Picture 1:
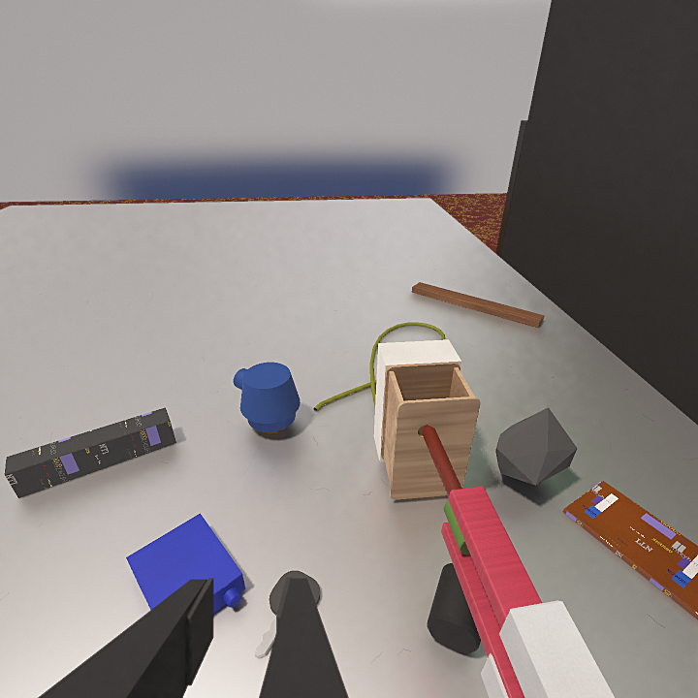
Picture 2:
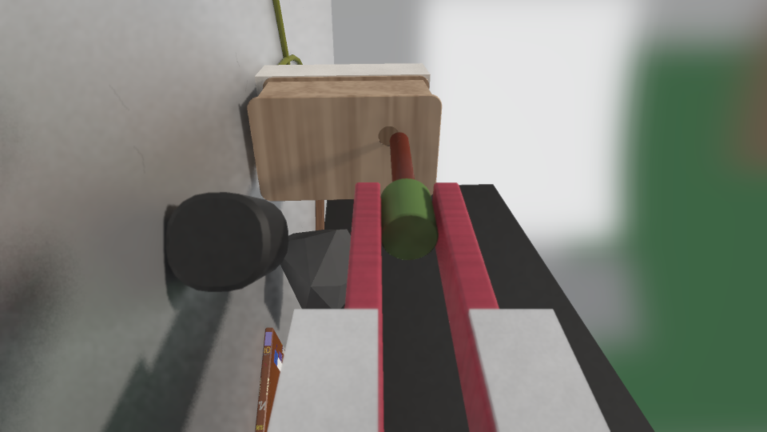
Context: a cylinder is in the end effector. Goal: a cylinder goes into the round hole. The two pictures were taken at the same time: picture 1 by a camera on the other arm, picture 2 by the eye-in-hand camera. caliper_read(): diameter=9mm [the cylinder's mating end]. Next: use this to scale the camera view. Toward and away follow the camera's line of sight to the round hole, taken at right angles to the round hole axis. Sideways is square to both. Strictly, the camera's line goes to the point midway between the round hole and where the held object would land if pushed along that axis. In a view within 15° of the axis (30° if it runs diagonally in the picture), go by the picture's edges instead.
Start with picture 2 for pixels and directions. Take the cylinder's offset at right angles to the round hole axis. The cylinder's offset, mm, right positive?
4.5 mm

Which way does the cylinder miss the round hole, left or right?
right

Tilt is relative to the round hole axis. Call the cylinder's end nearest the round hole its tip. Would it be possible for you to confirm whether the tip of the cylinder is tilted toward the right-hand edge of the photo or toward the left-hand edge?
It is tilted toward the right-hand edge.

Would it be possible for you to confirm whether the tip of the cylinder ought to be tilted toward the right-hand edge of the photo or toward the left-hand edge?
It ought to be tilted toward the left-hand edge.

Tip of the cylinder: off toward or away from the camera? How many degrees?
Toward, 2°

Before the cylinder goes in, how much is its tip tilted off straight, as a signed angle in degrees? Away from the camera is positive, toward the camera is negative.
-2°

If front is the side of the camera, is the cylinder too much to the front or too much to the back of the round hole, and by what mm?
Too much to the back, 1.2 mm.

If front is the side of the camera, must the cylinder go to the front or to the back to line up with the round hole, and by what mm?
To the front, 1.2 mm.
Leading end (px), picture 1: (426, 426)
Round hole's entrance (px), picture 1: (425, 431)
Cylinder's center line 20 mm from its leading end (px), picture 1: (436, 449)
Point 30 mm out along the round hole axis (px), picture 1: (438, 466)
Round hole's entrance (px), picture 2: (388, 136)
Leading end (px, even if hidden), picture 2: (398, 136)
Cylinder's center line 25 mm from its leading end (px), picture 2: (401, 159)
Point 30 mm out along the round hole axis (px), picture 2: (394, 161)
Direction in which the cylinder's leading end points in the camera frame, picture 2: [0.00, -0.55, 0.84]
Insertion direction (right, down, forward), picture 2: [-0.05, -0.50, 0.86]
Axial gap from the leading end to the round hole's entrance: 0.2 mm
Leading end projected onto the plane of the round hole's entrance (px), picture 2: (398, 136)
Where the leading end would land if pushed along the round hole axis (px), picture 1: (426, 425)

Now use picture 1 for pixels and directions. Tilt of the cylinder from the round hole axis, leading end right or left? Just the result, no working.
Left

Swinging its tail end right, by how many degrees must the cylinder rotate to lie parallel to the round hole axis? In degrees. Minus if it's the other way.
-2
